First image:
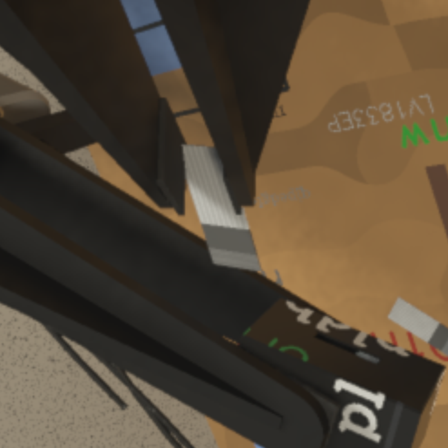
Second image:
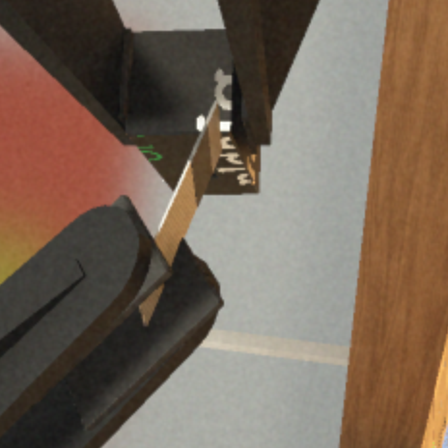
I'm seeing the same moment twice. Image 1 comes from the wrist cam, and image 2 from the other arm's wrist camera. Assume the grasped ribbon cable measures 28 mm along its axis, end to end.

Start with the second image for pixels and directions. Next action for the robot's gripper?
Tilt the grasped ribbon cable's tail end 18° right and 15° farther from the camera, pivoting on its leading end. Turn it 4° counterclockwise, as seen from its tail end. Shift the grasped ribbon cable 1.7 mm left and 28.2 mm farther from the camera. Then slide it straight in.
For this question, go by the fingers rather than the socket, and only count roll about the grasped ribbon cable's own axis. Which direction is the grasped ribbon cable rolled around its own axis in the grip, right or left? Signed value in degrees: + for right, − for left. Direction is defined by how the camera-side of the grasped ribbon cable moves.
+29
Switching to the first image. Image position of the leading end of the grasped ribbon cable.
(237, 266)
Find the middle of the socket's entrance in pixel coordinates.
(346, 347)
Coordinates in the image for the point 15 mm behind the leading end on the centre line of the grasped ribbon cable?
(218, 204)
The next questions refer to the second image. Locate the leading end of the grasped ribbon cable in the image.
(218, 126)
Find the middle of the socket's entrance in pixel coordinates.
(205, 167)
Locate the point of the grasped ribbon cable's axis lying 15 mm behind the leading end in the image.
(179, 216)
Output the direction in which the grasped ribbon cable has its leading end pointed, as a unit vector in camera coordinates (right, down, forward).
[0.28, -0.77, 0.58]
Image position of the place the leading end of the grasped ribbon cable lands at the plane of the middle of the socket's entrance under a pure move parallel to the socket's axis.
(219, 108)
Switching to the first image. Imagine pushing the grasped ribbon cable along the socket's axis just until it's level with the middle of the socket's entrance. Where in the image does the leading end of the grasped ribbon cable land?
(235, 278)
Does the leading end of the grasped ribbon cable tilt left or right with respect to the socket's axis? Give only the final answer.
right
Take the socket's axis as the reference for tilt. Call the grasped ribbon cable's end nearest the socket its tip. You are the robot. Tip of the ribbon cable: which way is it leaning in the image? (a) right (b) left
a
